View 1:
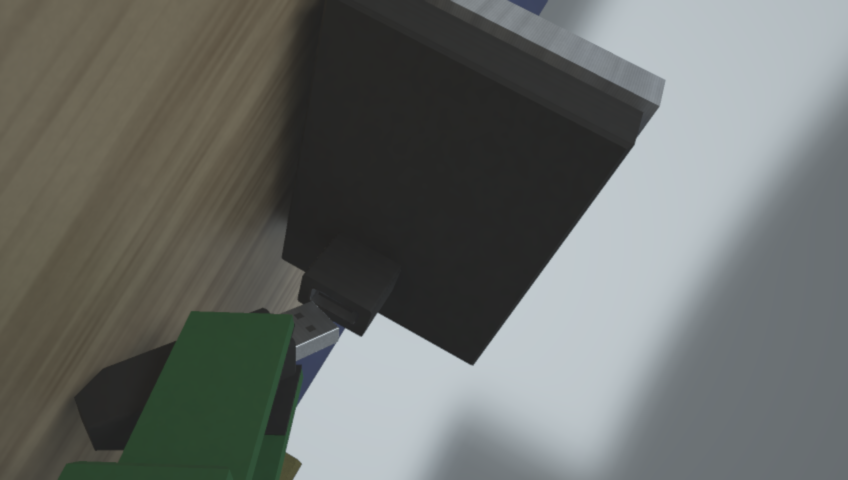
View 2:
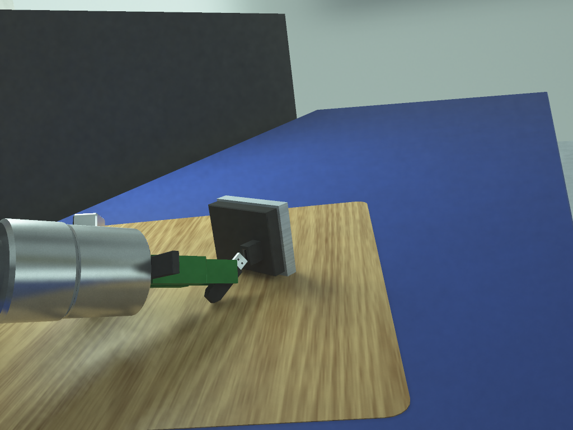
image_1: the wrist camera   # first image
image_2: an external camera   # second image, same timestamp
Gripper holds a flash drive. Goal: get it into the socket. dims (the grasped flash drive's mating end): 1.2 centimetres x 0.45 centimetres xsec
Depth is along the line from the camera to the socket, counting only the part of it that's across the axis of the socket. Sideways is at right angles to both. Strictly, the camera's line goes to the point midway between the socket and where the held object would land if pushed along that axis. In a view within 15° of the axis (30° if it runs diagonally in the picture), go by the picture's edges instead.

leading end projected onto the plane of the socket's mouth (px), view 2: (245, 255)
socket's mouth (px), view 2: (245, 255)
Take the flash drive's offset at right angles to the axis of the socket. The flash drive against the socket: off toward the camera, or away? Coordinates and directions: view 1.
away
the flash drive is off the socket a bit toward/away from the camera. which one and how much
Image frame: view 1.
away, 0.7 mm
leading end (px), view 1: (325, 320)
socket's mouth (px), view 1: (333, 306)
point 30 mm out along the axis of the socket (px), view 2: (221, 266)
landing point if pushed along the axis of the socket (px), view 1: (334, 308)
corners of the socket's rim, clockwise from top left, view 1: (312, 287), (357, 313), (353, 324), (309, 299)
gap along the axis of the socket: 4.1 mm
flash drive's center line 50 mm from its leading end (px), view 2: (210, 297)
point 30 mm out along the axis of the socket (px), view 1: (260, 405)
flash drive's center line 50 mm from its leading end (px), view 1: (97, 418)
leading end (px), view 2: (242, 257)
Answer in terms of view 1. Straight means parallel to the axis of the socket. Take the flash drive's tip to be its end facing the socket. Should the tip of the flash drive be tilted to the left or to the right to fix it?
The tip should be tilted to the left.
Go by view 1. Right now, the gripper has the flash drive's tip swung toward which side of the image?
Right
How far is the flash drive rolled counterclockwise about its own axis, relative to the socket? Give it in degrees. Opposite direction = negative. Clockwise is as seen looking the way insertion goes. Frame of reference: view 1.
18
